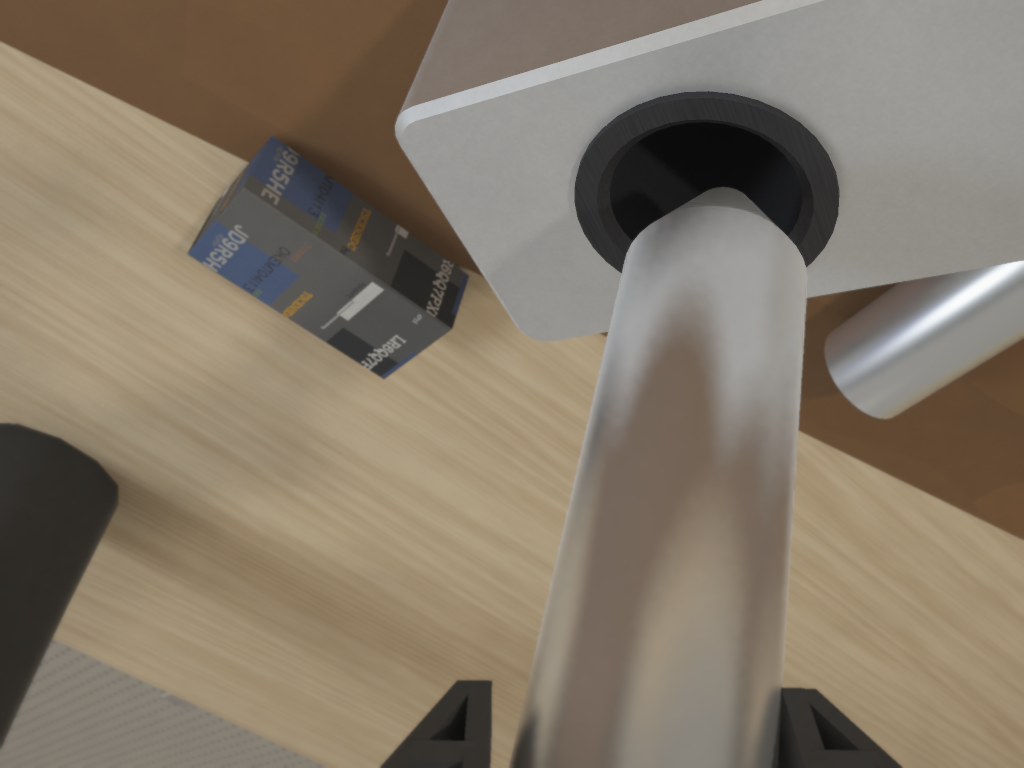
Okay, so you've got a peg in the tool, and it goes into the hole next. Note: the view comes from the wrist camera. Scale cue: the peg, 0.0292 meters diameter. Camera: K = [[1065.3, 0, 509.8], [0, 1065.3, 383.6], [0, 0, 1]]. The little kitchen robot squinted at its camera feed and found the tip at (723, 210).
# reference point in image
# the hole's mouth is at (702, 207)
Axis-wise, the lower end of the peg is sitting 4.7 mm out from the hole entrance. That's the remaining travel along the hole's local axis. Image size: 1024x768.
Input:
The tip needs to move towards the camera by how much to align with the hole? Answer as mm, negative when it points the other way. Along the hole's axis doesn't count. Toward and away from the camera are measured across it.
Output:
-4.0
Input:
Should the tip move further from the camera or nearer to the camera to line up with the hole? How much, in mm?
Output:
4.0 mm further
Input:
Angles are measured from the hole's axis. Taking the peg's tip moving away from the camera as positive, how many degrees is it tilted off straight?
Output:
2°
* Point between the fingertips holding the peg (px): (633, 708)
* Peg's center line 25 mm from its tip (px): (708, 311)
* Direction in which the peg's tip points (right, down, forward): [0.22, -0.74, 0.64]
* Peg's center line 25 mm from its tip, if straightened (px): (711, 316)
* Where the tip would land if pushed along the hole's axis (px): (725, 192)
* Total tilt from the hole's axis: 2 degrees
